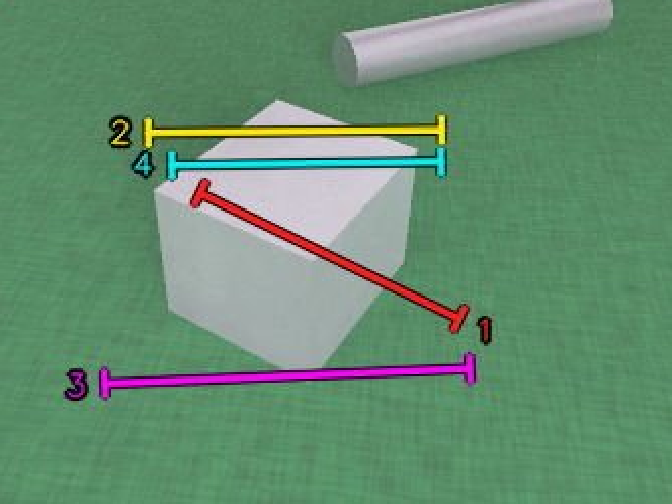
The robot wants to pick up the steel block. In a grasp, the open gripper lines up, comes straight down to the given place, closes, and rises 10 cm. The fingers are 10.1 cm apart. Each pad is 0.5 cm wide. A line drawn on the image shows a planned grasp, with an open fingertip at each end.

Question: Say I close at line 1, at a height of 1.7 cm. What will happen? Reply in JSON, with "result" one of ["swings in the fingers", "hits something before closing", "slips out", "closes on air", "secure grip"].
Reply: {"result": "secure grip"}
